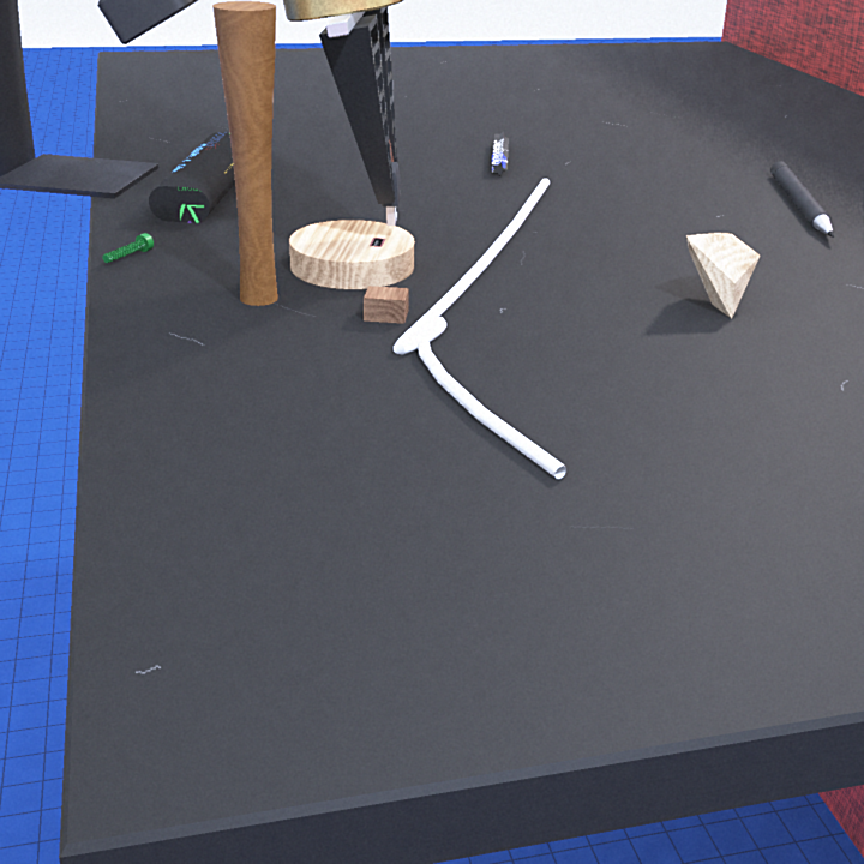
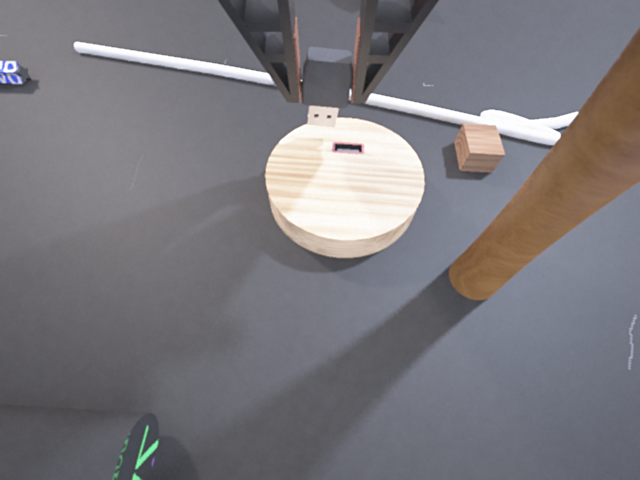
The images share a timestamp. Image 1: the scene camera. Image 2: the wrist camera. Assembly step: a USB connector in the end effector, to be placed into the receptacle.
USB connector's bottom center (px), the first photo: (392, 221)
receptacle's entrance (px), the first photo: (377, 242)
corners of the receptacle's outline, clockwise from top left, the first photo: (374, 238), (383, 238), (380, 246), (371, 245)
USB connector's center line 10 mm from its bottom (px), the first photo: (391, 204)
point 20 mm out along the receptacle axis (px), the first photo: (377, 206)
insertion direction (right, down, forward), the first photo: [-0.03, 0.87, 0.48]
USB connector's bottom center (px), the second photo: (321, 123)
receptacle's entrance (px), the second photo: (348, 147)
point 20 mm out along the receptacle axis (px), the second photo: (352, 109)
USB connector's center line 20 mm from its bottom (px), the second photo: (326, 82)
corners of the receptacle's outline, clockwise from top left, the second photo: (334, 143), (362, 144), (362, 152), (334, 150)
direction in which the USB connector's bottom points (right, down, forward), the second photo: [-0.09, 0.46, 0.88]
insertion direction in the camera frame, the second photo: [-0.01, 0.50, 0.87]
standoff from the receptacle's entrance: 8 mm
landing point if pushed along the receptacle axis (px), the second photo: (321, 136)
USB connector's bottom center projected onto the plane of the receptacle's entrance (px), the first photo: (391, 235)

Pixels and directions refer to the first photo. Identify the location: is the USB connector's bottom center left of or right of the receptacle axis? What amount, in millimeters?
8 mm right

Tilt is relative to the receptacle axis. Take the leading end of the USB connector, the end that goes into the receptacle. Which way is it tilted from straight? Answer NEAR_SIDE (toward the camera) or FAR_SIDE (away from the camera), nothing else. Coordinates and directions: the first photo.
FAR_SIDE

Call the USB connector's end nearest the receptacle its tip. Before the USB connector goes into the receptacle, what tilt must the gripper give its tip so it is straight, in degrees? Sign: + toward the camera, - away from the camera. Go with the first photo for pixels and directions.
+5°

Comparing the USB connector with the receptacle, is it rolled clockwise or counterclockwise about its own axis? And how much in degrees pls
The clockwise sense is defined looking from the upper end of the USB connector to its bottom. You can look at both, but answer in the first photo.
3° counterclockwise

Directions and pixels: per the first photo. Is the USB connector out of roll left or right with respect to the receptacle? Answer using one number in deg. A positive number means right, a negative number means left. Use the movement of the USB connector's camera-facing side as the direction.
3

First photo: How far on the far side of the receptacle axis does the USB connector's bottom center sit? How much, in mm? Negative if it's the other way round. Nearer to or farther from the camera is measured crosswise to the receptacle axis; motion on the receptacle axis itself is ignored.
11
